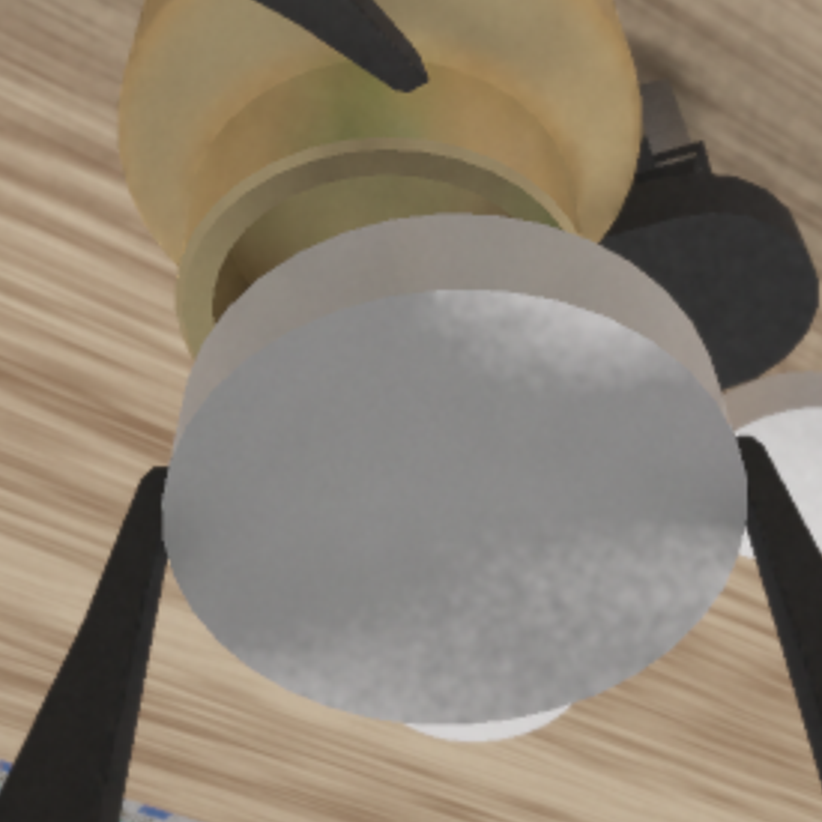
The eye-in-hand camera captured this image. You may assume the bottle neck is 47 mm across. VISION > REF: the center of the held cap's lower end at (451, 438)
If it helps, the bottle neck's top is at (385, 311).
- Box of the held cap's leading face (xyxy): [181, 212, 718, 627]
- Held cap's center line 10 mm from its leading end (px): (455, 517)
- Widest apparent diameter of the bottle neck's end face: 401 px
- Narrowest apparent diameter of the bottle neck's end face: 298 px
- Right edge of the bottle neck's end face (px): (584, 301)
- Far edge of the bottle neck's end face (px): (393, 450)
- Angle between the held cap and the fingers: 0°
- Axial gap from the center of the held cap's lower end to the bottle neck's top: 22 mm
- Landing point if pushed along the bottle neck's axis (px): (440, 281)
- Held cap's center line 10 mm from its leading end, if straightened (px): (457, 524)
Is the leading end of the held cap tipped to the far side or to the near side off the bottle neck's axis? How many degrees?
Far side, 6°
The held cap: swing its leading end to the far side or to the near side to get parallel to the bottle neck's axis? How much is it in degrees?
Near side, 6°
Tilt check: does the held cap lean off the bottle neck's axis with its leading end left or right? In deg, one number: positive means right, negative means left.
1
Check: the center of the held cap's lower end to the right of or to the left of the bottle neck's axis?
Right
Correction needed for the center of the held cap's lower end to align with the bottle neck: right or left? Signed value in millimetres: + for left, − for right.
6
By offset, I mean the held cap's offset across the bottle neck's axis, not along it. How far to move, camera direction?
4 mm away from the camera.
